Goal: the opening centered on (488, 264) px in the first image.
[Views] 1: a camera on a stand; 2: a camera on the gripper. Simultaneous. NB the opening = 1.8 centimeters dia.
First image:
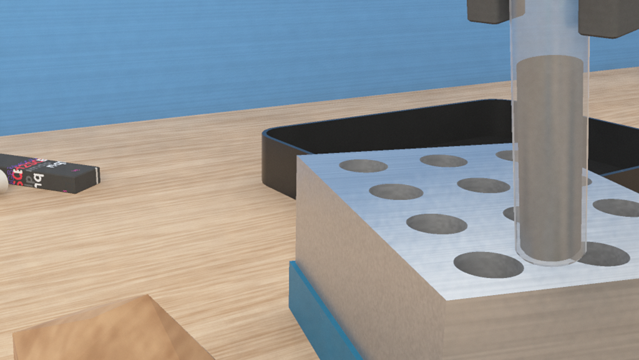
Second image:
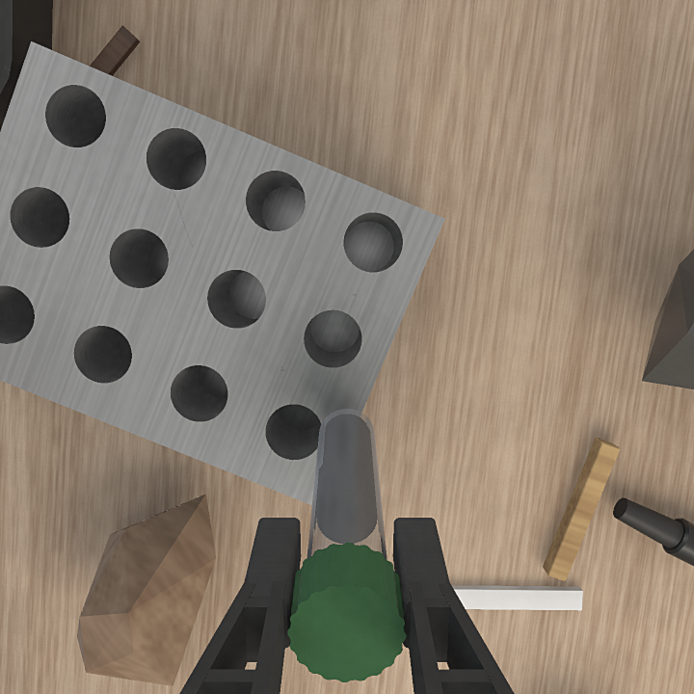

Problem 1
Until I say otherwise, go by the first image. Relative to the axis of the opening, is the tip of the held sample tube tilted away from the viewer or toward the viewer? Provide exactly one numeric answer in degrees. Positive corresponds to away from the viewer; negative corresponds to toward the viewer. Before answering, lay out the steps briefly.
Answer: If it were straight, the held sample tube would be seen about 70° from end-on
It's seen about 61° from end-on
Its rear end leans 70 - 61 = 9° toward the viewer, so its tip points away from the viewer
=> 9
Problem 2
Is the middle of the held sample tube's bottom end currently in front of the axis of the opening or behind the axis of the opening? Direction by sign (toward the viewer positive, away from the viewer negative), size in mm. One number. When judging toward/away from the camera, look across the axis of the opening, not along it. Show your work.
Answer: The first image: tip at (550, 251), opening at (488, 264)
The second image: tip at (346, 433), opening at (293, 432)
Let g be the gap along the axis, d the offset away from the first image's camera, and s the offset to the right in the first image
s ≈ 14.7 mm
In the first image it looks 4.6 mm out along the axis: 0.93 g + 0.37 d - 0.01 s = 4.6
In the second image it looks 15.3 mm across the axis (right is positive): -0.81 d + 0.59 s = 15.3
Solving: g = 8.4 mm, d = -8.2 mm
=> 8.2
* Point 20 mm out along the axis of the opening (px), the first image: (494, 190)
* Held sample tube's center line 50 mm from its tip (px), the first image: (549, 49)
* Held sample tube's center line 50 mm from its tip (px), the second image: (346, 525)
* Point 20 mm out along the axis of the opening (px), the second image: (288, 450)
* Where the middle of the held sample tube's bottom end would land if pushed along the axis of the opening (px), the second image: (346, 426)
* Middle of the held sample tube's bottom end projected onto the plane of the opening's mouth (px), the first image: (546, 283)
